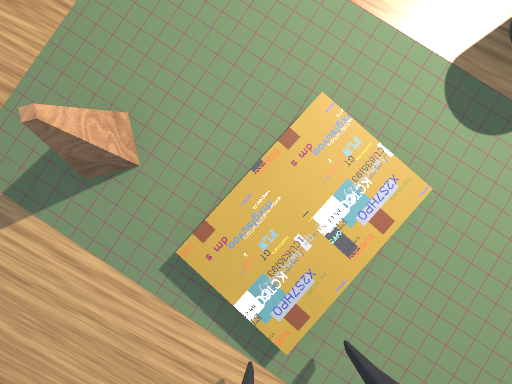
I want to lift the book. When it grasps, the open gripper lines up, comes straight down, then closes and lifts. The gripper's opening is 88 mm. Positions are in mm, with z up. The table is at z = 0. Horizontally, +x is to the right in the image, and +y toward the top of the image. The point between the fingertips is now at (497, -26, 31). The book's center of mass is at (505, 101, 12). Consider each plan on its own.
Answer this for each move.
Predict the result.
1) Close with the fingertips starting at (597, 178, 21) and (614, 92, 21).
It slips out as the fingers close.
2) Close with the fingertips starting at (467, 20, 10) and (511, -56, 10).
A finger hits the book on the way in.
